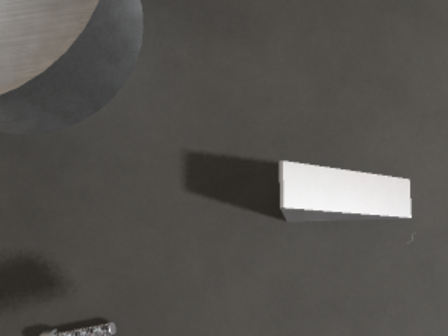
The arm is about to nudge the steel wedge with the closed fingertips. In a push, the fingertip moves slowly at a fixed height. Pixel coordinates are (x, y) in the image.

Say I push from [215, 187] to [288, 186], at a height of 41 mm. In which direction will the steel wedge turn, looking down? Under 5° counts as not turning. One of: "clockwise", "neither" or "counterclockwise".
neither
